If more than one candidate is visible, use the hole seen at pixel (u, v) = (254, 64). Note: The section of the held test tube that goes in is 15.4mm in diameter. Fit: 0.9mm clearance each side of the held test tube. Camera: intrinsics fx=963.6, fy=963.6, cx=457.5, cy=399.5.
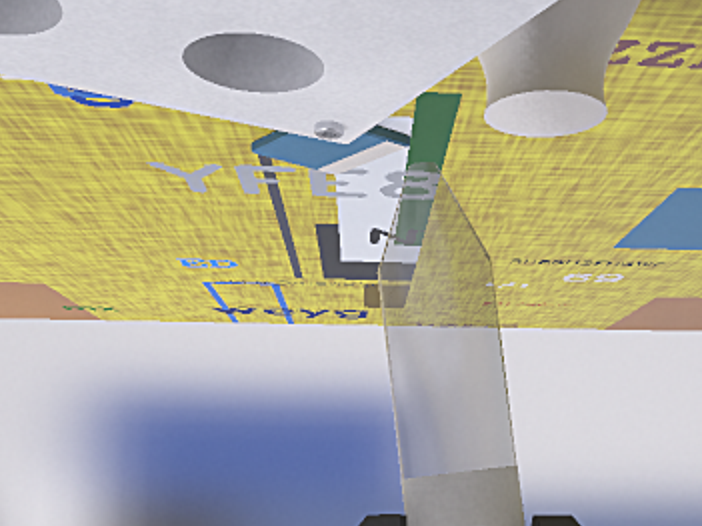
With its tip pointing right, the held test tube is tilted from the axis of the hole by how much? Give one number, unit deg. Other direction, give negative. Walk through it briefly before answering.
Tip at (422, 166)
30 mm back along its center line: (448, 385)
If it were straight, that would be at (421, 387)
The difference has a component of 27.1 px right
At about 7.5 px/mm, that's 27.1 / 7.5 = 3.6 mm
Its rear end leans asin(3.6 / 30) = 7° that way, so its tip points left
=> -7
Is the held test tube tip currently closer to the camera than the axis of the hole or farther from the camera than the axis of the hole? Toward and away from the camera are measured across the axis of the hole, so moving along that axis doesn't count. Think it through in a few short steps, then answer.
Tip at (422, 166), hole at (254, 64)
Gap along the axis ≈ 8.9 mm
Pushed straight in, it lands at (422, 103)
Its miss has a component of 29.4 px farther from the camera
Scale that way ≈ 3.13 px/mm
Offset = 29.4 / 3.13 = 9.4 mm
=> Farther
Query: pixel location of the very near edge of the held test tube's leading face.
(423, 161)
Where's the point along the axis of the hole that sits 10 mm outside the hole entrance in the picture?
(252, 143)
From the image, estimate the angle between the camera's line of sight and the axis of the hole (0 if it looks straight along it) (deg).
66
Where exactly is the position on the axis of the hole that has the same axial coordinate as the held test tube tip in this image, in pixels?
(253, 134)
